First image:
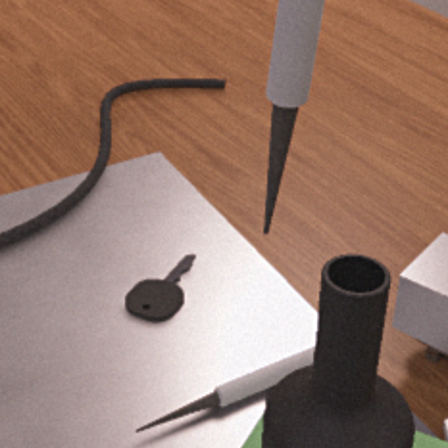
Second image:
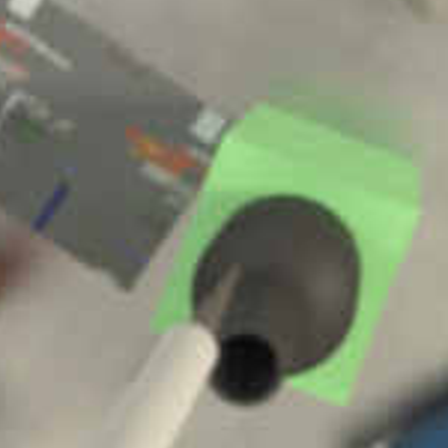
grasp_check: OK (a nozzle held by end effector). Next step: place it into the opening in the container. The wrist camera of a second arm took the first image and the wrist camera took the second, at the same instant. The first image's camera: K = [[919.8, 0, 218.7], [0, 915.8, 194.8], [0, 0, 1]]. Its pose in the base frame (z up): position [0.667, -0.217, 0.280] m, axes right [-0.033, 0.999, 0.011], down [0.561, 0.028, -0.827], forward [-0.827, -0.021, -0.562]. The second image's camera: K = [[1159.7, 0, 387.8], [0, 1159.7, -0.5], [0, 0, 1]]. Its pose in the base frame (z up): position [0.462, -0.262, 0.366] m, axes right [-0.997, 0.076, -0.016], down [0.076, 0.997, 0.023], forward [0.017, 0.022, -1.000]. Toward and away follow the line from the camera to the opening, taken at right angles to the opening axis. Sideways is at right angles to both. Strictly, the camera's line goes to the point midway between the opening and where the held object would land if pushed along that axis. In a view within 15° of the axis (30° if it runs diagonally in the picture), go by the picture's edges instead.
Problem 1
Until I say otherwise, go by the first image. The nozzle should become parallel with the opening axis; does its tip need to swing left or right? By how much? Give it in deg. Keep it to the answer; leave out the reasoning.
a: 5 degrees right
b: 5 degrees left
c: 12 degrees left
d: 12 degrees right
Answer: a
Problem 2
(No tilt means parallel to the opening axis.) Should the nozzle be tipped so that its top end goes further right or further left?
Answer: left
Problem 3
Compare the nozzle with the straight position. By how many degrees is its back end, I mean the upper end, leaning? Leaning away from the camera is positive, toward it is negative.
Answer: -3°
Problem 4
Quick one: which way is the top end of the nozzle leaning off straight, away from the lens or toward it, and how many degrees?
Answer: Toward the lens, 3°
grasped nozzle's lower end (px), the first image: (265, 233)
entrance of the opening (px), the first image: (356, 274)
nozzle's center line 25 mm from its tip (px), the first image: (279, 143)
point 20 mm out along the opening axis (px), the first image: (364, 203)
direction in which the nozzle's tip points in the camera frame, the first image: [-0.09, 0.79, 0.61]
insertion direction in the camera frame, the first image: [-0.01, 0.83, 0.56]
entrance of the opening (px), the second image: (245, 366)
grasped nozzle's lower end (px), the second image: (236, 269)
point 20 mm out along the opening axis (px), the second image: (229, 405)
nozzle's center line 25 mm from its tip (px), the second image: (205, 320)
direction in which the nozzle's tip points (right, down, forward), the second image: [0.07, -0.10, 0.99]
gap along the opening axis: 10.0 mm
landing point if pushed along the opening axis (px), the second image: (244, 255)
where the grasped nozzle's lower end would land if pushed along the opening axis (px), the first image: (264, 267)
